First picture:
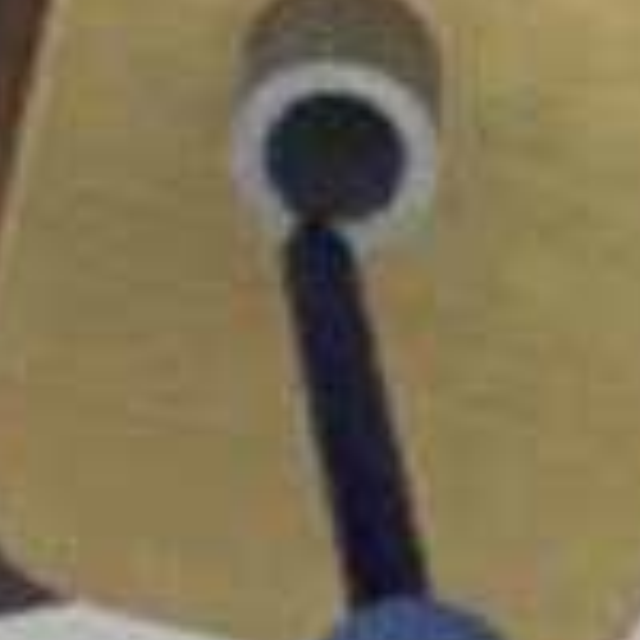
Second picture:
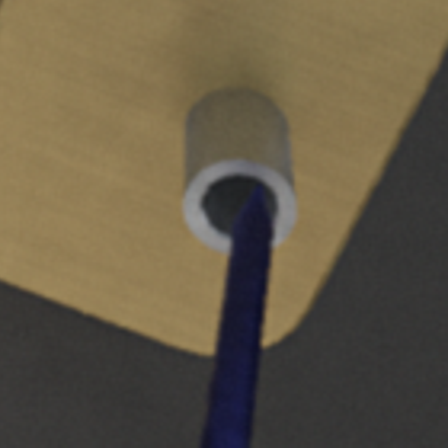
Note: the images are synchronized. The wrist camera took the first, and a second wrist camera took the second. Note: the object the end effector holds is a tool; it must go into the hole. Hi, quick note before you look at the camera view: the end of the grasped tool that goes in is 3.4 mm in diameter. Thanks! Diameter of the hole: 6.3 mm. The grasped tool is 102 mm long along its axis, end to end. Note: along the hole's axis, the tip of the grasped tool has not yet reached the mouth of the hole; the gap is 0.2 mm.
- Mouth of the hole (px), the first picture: (335, 160)
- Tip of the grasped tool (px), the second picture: (259, 187)
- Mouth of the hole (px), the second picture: (240, 208)
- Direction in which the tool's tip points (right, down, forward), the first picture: [-0.22, -0.60, 0.77]
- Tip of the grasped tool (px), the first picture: (307, 211)
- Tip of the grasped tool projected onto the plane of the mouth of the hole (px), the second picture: (259, 185)
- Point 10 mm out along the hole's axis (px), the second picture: (244, 297)
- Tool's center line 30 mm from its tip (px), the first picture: (379, 547)
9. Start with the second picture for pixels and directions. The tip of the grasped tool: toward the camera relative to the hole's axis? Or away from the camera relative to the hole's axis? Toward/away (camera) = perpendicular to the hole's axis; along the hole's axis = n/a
Toward
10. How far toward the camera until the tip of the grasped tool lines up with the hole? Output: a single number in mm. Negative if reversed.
-2.2
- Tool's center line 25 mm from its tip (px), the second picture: (226, 432)
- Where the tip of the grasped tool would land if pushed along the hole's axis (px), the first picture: (307, 209)
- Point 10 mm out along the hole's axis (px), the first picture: (328, 261)
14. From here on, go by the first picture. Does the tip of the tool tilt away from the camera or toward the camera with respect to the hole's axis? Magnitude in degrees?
Away, 2°
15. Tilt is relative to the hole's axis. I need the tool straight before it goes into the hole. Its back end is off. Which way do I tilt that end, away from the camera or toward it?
Away from the camera.
